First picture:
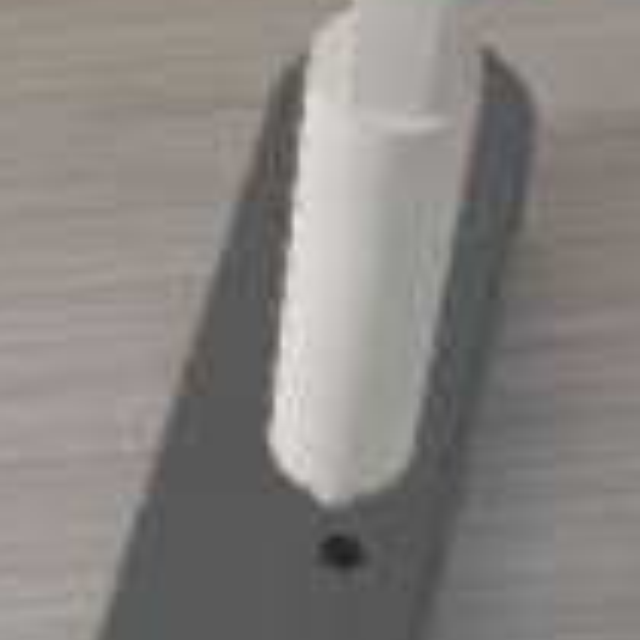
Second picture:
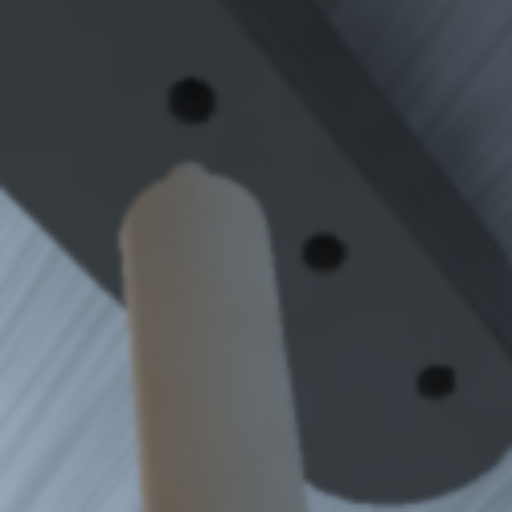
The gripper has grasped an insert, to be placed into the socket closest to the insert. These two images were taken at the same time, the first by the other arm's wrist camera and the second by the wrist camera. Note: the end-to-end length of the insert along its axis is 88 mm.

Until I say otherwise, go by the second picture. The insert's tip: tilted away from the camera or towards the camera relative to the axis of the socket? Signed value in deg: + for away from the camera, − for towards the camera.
1
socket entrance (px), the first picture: [343, 550]
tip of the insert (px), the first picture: [335, 489]
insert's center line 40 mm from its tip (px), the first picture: [387, 126]
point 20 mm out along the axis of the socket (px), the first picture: [349, 385]
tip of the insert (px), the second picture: [188, 182]
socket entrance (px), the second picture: [191, 101]
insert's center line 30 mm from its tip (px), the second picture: [218, 456]
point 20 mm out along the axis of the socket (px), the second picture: [183, 265]
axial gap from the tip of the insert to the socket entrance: 9 mm
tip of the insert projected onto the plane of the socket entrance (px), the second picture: [191, 114]
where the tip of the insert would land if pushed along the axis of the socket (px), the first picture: [332, 556]
